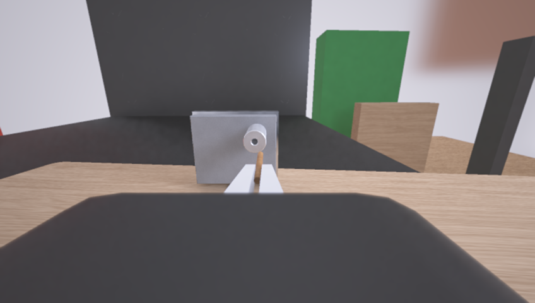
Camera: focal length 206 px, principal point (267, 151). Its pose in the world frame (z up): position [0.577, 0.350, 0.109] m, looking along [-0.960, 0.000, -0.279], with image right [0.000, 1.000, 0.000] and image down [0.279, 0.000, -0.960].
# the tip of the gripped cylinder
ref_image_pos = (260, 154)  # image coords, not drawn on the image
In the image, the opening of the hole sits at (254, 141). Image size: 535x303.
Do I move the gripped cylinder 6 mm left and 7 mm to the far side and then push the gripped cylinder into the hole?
No. That move goes the wrong way. Shift the gripped cylinder 6 mm left and 7 mm to the near side. Then guide it straight in.
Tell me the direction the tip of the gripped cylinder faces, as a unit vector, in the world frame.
[-1.00, 0.00, 0.00]
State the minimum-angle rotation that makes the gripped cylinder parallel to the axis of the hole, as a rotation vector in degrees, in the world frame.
[0, 0, 0]
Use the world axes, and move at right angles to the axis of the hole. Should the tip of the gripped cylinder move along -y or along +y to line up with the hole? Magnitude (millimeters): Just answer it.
5 mm -y
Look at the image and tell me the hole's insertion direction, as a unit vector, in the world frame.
[-1.00, 0.00, 0.00]
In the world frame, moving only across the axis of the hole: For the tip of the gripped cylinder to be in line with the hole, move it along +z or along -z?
+z
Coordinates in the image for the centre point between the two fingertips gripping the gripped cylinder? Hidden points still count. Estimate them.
(258, 169)
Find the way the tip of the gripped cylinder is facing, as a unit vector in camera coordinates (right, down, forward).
[0.00, -0.28, 0.96]
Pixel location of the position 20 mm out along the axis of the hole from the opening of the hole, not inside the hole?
(252, 148)
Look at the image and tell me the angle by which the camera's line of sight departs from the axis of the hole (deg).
14
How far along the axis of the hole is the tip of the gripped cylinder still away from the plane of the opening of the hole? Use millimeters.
Unclear when looking along the axis: roughly 0 to 18 mm. A look from the side would settle it.
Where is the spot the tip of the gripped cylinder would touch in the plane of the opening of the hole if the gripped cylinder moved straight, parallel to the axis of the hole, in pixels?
(260, 151)
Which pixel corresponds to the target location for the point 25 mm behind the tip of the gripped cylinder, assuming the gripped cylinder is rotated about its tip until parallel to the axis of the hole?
(259, 165)
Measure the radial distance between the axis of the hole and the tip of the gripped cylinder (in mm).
10
